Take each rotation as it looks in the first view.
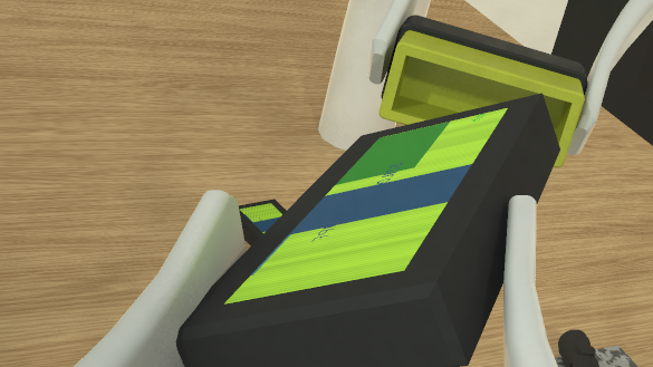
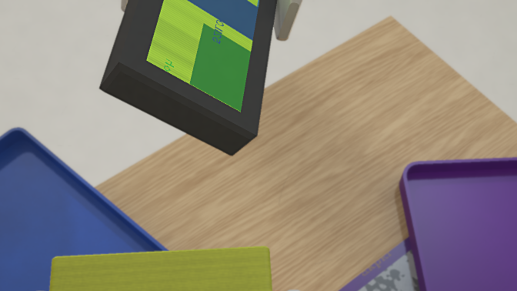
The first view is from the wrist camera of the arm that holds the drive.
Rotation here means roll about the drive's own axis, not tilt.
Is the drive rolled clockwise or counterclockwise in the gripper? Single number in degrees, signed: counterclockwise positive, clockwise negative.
+18.2
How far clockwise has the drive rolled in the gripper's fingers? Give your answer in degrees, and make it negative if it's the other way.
-18.2
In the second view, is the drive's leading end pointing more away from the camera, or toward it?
Toward
